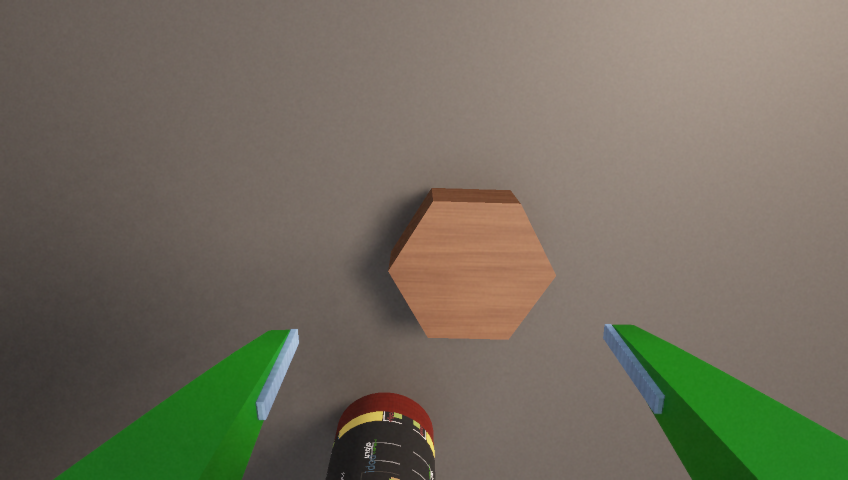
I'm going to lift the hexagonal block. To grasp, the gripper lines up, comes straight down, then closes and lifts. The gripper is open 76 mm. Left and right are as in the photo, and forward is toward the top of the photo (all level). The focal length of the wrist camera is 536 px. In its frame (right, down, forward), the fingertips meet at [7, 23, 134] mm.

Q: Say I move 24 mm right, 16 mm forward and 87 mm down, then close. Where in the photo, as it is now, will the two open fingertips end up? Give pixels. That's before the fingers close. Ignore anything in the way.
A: [404, 193] and [596, 190]

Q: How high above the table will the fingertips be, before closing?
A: 14 mm

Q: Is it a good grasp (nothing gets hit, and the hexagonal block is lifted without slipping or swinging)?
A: No.
